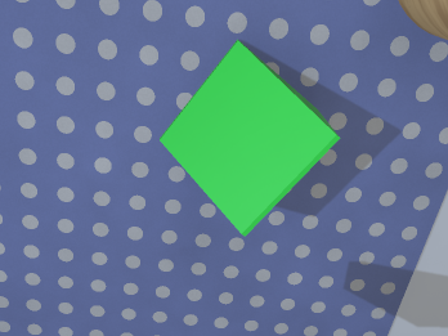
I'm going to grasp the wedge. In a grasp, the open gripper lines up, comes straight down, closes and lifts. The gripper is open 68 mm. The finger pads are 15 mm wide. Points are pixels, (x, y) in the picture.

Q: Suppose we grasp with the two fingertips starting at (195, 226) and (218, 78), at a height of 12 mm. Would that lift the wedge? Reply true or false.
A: false
